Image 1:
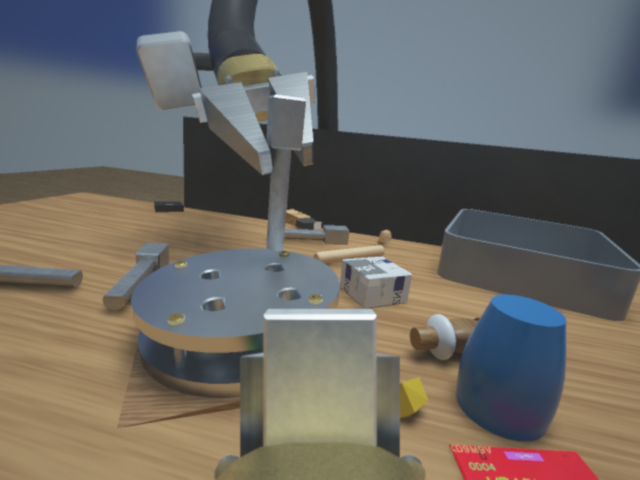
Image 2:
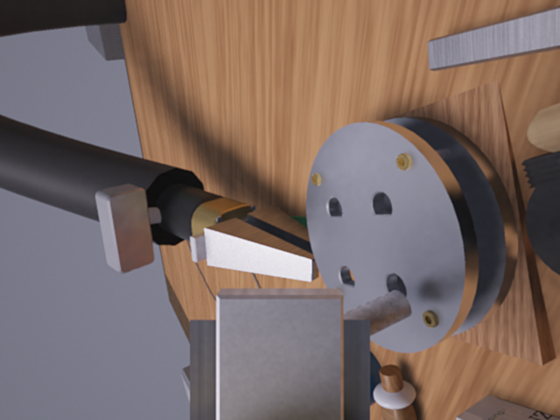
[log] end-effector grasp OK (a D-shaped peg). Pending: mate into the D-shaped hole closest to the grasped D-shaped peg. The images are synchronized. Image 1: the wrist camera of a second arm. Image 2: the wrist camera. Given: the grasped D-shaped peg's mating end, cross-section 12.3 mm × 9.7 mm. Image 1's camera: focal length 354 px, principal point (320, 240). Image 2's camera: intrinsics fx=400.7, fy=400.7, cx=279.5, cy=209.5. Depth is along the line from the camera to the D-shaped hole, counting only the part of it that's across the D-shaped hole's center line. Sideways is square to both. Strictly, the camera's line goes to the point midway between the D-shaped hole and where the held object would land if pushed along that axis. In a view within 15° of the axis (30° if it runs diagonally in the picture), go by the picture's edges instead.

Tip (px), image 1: (276, 247)
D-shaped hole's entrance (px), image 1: (275, 267)
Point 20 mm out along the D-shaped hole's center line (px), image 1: (274, 235)
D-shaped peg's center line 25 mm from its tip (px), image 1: (279, 208)
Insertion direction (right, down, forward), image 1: [-0.02, 0.95, 0.31]
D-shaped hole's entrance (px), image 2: (395, 288)
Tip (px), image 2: (400, 304)
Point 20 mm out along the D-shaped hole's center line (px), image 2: (358, 300)
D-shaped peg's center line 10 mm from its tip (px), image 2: (381, 313)
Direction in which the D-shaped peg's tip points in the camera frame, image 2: [0.88, -0.27, 0.40]
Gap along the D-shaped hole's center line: 8.4 mm
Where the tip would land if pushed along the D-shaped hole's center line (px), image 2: (415, 298)
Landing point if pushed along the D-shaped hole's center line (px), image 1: (276, 260)
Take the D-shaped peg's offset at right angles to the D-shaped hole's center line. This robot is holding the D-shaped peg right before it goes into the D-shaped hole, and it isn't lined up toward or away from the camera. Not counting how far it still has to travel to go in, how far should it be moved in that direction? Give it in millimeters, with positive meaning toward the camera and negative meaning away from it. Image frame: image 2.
-9.6 mm
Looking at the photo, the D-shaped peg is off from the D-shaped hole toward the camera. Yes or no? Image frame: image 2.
Yes
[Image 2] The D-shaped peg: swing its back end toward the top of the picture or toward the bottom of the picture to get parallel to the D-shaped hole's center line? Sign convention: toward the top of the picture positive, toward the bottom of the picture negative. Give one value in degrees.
4
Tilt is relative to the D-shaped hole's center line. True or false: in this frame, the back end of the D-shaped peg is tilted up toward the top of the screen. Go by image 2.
False
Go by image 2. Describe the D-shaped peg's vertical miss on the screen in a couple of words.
Too far down
